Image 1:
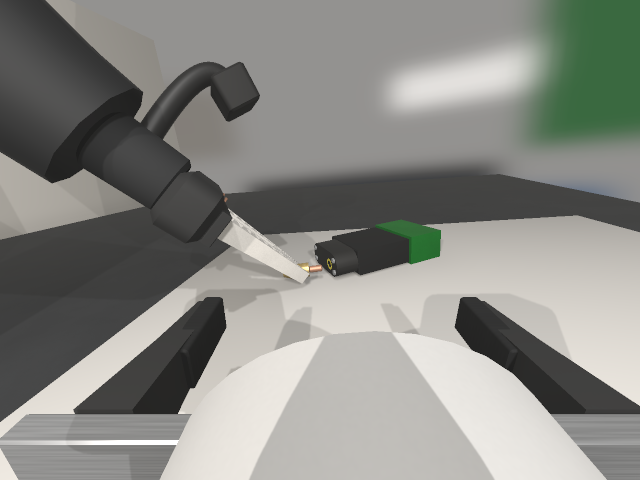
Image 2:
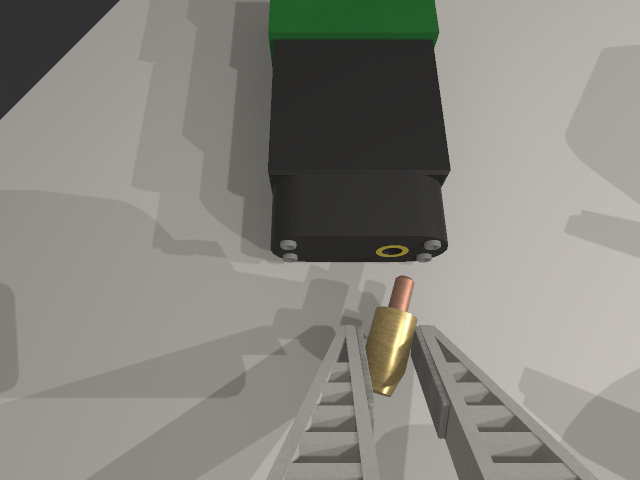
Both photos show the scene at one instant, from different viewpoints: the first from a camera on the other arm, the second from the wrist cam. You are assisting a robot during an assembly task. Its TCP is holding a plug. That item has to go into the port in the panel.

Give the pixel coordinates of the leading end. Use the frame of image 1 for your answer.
[322, 267]
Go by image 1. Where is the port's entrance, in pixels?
[329, 264]
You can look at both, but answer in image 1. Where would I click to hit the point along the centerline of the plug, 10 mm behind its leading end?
[310, 269]
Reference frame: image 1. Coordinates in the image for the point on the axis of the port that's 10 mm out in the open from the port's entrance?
[318, 266]
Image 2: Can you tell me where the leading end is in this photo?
[405, 278]
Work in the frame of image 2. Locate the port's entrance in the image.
[392, 251]
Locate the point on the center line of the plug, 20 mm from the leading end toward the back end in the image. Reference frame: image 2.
[388, 345]
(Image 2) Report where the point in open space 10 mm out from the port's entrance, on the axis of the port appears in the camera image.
[394, 284]
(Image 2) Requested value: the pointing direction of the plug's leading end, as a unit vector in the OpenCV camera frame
[0.31, -0.88, 0.36]
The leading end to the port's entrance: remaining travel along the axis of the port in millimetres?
8.2 mm
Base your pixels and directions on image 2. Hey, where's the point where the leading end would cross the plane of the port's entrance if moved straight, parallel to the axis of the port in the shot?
[403, 251]
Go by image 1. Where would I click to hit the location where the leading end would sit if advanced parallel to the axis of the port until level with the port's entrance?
[331, 265]
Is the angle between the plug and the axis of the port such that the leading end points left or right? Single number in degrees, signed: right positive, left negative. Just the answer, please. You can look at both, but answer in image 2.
18
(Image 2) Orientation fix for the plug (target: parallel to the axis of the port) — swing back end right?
yes
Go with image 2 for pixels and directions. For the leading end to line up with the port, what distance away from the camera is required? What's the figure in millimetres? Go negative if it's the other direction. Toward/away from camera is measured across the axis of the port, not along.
-0.9
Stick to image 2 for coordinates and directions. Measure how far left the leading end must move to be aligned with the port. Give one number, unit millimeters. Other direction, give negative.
3.3
